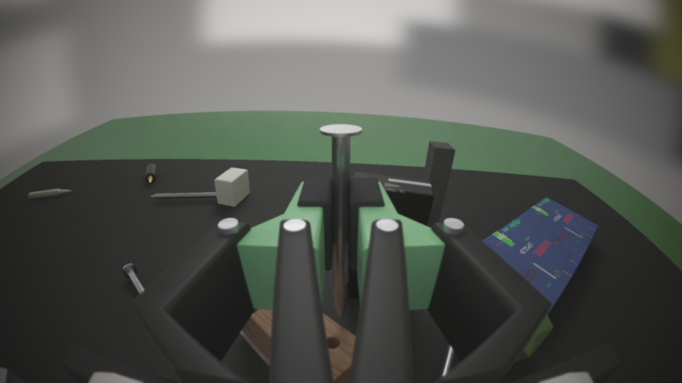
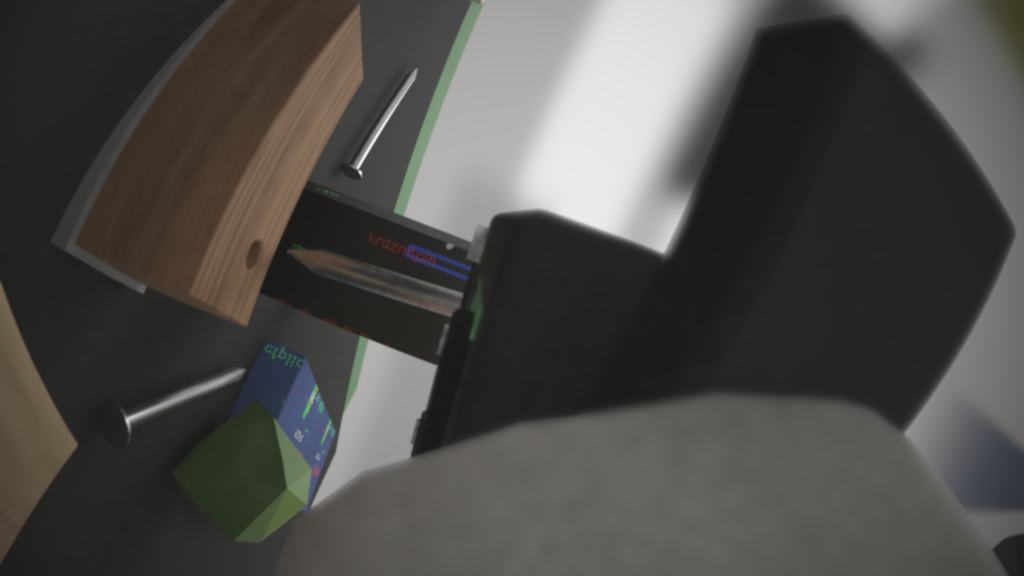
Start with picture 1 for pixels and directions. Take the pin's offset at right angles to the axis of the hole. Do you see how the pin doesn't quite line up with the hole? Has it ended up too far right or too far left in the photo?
It's ended up too far right.
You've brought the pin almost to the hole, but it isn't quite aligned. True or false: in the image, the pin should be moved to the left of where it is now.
True
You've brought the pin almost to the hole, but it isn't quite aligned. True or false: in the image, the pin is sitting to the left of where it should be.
False
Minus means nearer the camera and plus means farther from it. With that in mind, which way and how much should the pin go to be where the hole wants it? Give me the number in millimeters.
-11.9 mm
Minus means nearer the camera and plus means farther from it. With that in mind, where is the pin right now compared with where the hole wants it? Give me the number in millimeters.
+11.9 mm
